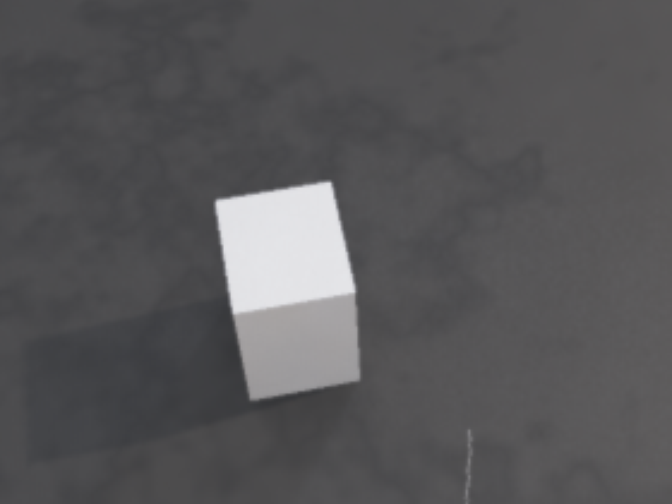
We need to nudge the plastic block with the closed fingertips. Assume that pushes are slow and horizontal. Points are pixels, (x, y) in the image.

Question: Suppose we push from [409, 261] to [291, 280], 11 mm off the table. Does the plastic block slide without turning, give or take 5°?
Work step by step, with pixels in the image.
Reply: In the image, it goes mostly left.
The center of mass is at [289, 293]. Projected to the push's height, it's at [292, 313].
The push's line passes above the center of mass.
Pushing left, above the center of mass, turns it counterclockwise.
Answer: No.
